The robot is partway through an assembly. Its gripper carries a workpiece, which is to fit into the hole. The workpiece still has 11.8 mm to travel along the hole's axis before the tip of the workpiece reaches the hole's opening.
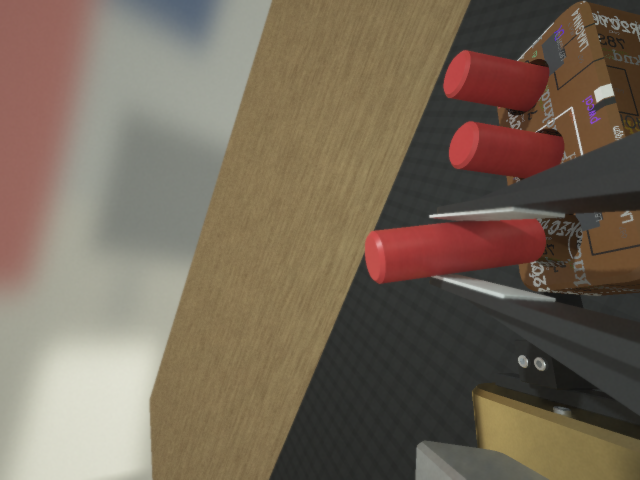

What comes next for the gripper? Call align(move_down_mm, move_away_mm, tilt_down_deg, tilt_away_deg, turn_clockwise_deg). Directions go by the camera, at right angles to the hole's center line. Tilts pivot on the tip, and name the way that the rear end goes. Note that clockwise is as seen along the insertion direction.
align(-1.0, 1.9, -12, 1, 0)
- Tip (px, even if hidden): (526, 238)
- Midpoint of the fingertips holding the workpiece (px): (444, 246)
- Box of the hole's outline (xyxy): [526, 208, 582, 267]
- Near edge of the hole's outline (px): (581, 240)
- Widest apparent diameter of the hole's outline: 61 px
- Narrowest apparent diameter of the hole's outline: 54 px
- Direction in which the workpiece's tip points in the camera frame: [0.98, -0.11, 0.14]
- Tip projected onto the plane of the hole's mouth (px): (556, 241)
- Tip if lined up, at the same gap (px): (522, 234)
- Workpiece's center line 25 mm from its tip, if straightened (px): (460, 231)
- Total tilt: 12°
